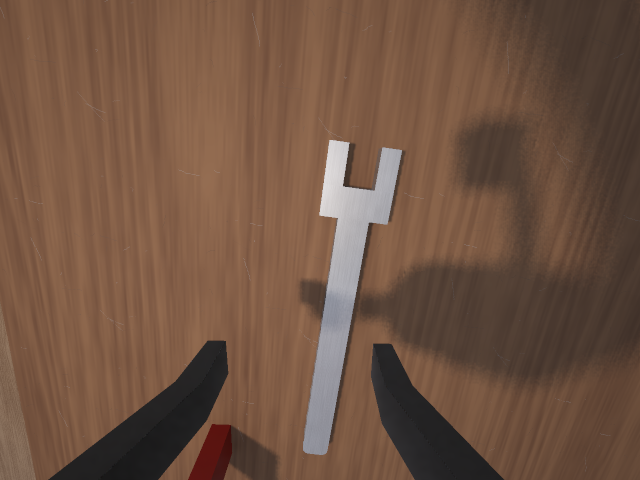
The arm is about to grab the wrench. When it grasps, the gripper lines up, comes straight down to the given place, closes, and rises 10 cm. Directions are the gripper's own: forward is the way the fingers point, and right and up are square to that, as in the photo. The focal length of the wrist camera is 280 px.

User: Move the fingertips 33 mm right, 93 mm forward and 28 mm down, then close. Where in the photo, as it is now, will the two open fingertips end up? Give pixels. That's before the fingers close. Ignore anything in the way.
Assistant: (305, 314) and (390, 316)

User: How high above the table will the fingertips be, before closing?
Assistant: 6 mm

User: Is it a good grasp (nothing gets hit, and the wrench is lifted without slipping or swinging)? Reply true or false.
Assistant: true

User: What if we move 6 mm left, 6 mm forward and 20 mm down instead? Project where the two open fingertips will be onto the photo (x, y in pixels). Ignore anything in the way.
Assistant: (222, 381) and (356, 383)

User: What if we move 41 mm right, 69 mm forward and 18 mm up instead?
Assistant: (313, 274) and (413, 275)

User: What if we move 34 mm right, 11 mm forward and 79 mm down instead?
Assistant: (298, 460) and (418, 463)

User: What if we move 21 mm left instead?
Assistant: (186, 356) and (330, 359)
